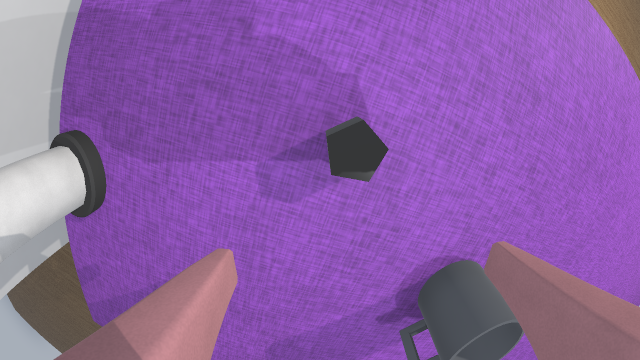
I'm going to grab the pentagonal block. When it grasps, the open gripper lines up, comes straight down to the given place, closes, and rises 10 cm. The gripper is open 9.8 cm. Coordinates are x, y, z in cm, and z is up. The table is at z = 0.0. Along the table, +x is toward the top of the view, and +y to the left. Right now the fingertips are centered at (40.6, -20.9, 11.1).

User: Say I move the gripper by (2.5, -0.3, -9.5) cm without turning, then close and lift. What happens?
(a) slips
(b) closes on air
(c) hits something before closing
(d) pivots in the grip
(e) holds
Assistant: e
